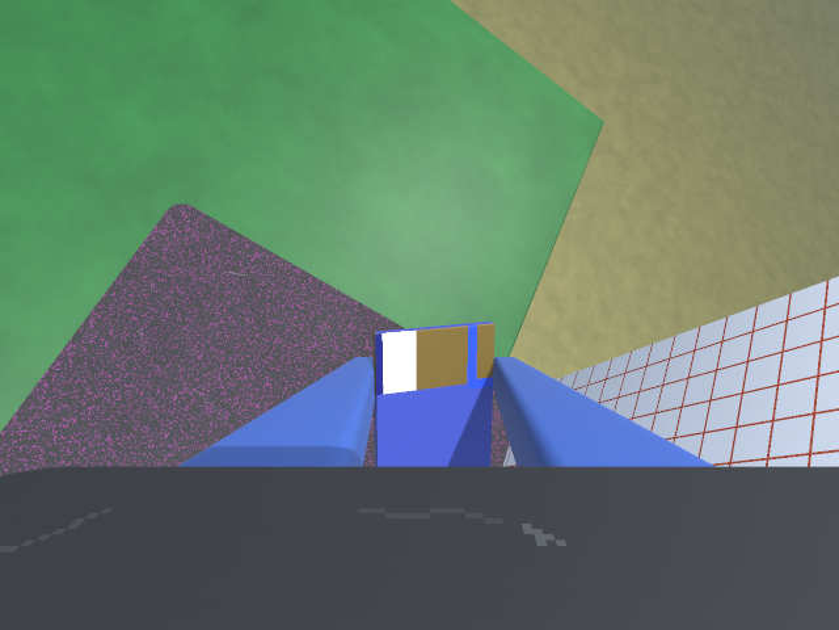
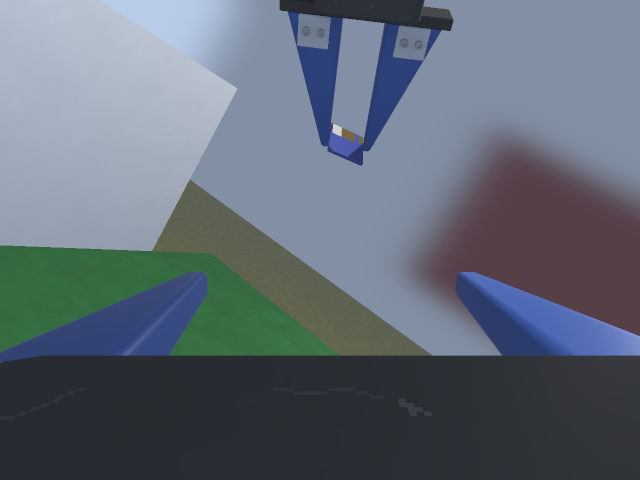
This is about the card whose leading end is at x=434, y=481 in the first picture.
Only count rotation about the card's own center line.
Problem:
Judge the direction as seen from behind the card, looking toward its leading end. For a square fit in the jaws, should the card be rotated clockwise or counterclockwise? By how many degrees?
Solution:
clockwise, 19°
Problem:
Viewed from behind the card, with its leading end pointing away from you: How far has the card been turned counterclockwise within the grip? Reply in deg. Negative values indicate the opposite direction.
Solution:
19
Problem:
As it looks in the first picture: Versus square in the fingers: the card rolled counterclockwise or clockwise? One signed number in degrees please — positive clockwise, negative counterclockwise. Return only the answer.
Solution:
-19
